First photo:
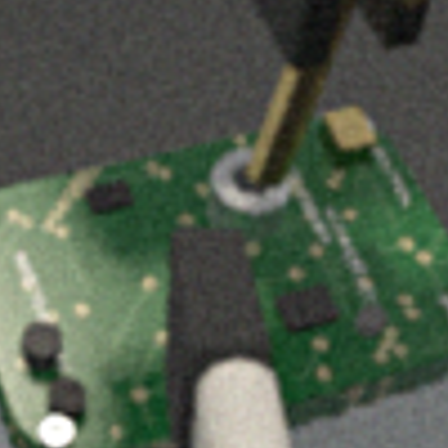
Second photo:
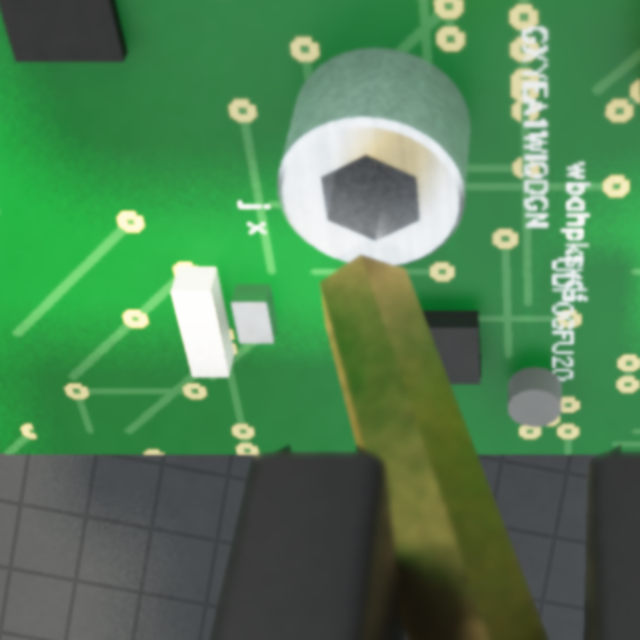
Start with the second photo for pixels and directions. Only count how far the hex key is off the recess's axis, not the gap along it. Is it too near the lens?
No
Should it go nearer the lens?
Yes
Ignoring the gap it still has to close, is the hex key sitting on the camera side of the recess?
No
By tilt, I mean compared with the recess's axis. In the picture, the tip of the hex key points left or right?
left
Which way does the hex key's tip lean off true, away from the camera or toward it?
Away
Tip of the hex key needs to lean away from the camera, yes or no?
No
